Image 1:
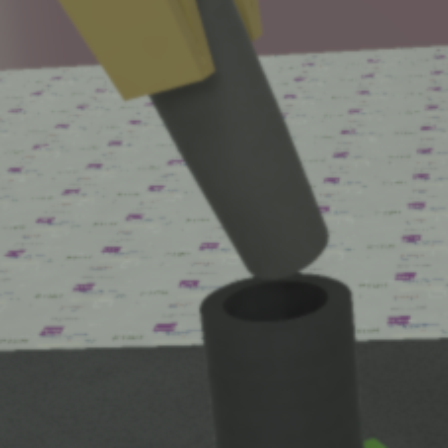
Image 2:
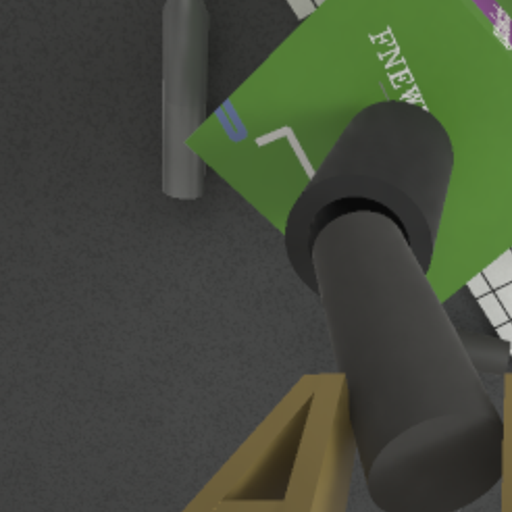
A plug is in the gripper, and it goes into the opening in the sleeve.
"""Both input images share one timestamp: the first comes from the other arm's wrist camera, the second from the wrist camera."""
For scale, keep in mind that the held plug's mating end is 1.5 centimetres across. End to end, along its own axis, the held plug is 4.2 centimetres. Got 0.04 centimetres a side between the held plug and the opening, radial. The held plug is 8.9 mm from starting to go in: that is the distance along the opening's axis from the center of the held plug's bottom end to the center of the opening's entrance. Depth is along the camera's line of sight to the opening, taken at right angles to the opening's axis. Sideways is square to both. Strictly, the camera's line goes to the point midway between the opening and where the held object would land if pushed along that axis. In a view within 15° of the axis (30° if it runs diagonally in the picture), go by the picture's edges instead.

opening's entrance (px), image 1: [275, 300]
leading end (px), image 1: [286, 248]
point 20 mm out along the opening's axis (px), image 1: [263, 171]
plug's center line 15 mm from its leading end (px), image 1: [248, 168]
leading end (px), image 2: [358, 250]
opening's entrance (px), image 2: [358, 244]
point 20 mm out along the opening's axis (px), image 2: [332, 305]
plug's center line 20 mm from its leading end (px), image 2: [392, 338]
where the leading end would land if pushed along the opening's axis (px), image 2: [369, 226]
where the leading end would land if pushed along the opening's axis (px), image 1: [292, 305]
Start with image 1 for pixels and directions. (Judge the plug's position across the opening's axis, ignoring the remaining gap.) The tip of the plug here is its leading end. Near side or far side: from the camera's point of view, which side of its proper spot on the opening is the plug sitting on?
Near side
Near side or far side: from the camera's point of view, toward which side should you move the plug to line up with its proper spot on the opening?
Far side
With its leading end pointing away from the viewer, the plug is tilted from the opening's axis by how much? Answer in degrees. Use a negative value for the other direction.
17
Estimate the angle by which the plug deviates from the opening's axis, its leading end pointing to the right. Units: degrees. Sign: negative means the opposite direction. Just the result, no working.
17
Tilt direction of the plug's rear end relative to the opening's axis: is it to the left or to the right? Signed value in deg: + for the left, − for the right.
17
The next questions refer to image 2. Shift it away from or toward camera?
Away
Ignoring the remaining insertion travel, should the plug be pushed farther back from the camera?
Yes.
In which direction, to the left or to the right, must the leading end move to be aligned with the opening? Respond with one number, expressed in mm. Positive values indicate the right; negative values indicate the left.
0
